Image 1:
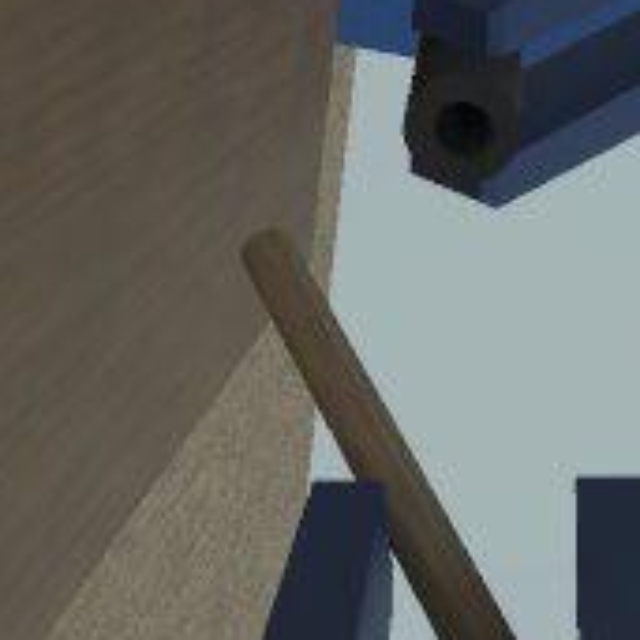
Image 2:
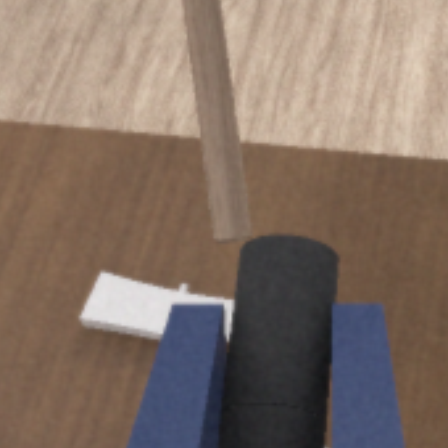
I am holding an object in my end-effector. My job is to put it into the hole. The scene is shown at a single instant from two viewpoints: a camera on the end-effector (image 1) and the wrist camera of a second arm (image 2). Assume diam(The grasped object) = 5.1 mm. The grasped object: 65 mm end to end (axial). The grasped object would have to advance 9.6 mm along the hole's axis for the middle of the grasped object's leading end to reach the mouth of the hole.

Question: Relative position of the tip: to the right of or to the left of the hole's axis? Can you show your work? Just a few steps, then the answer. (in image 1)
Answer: Tip at (265,246), hole at (461,130)
Gap along the axis ≈ 9.6 mm
Pushed straight in, it lands at (279,203)
Its miss has a component of 160.0 px to the left
Scale that way ≈ 10.34 px/mm
Offset = 160.0 / 10.34 = 15.5 mm
Final answer: left
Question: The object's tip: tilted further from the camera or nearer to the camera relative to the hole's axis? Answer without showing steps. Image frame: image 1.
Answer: nearer
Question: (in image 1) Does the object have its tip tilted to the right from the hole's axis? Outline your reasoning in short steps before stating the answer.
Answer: Tip at (265,246)
30 mm back along its center line: (383,466)
If it were straight, that would be at (205,419)
The difference has a component of 183.5 px to the right
At about 12.77 px/mm, that's 183.5 / 12.77 = 14.4 mm
Its rear end leans asin(14.4 / 30) = 29° that way, so its tip points to the left
Final answer: no
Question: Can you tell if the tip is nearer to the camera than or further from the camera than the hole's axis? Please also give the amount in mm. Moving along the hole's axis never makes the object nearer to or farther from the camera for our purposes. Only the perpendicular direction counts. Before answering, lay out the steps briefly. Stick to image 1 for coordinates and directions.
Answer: Image 1: tip at (265,246), hole at (461,130)
Image 2: tip at (234,242), hole at (289,256)
Let g be the gap along the axis, d the offset away from image 1's camera, and s the offset to the right in image 1
s ≈ -15.5 mm
In image 1 it looks 12.9 mm out along the axis: 0.38 g + 0.92 d + 0.12 s = 12.9
In image 2 it looks 1.2 mm out along the axis: 0.91 g - 0.11 d + 0.4 s = 1.2
Solving: g = 9.6 mm, d = 12.1 mm
Final answer: further, 12.1 mm
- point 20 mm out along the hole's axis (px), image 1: (451,219)
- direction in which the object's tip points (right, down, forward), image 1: [-0.43, -0.63, 0.65]
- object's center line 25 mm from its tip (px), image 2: (208,53)
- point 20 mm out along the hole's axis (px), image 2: (304,107)
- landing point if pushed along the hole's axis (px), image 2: (225,310)
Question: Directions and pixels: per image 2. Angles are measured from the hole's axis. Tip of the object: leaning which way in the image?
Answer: Right
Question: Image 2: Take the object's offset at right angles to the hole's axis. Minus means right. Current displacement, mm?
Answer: 6.9 mm
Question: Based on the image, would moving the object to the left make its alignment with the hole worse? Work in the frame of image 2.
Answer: Yes
